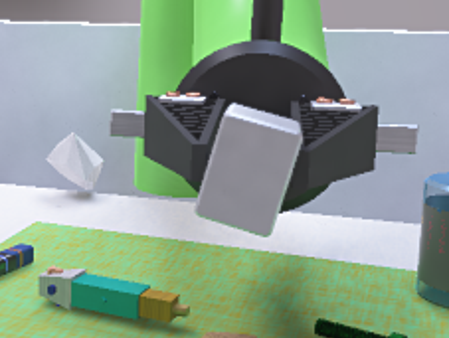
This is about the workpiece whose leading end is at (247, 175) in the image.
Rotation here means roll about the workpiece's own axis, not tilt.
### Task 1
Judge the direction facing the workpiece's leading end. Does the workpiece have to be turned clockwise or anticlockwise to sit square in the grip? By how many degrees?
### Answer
Anticlockwise, 14°
